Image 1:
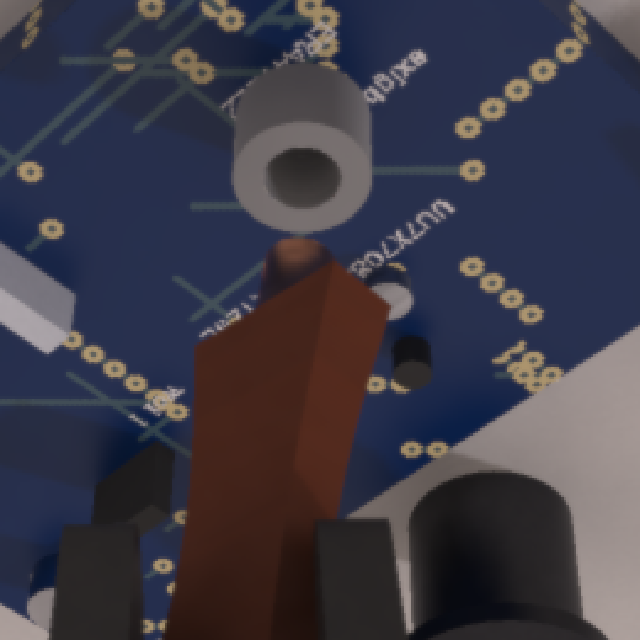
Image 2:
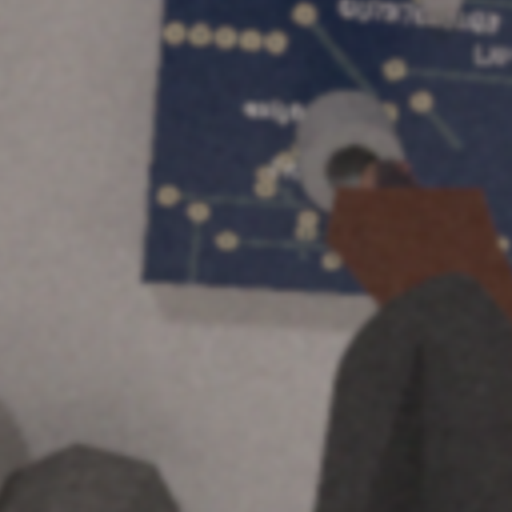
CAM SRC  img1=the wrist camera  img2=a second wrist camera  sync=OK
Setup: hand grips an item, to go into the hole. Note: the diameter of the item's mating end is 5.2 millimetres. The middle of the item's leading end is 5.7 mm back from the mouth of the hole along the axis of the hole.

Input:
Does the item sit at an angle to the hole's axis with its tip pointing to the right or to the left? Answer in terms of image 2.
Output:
left
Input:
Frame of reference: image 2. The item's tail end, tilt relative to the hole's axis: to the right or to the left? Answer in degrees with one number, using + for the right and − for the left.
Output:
7.9
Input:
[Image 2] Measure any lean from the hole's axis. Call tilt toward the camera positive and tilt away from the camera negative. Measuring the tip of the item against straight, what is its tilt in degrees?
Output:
+3.4°
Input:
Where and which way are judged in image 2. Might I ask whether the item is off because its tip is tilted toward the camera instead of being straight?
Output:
Yes
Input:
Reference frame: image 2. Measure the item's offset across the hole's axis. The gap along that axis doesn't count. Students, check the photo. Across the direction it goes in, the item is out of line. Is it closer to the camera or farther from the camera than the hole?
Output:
Closer
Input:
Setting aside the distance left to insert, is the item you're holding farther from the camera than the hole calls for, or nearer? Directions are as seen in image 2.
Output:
Nearer
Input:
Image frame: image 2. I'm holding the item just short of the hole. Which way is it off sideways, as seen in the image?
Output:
Right.
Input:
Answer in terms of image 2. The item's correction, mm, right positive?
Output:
-2.7 mm
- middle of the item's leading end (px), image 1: (301, 262)
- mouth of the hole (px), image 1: (302, 178)
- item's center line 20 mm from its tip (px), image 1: (265, 485)
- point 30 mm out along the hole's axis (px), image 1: (298, 483)
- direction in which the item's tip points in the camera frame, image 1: [0.15, -0.78, 0.60]
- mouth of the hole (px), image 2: (353, 170)
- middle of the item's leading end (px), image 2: (385, 181)
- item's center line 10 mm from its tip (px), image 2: (417, 237)
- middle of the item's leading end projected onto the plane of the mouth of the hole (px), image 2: (378, 152)
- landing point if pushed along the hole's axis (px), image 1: (301, 211)
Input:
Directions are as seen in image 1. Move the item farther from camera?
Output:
No
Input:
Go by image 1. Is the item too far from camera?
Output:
Yes
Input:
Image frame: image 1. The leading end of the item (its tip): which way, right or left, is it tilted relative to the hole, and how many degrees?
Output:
Right, 6.2°
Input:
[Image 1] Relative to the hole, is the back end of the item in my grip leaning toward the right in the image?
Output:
No
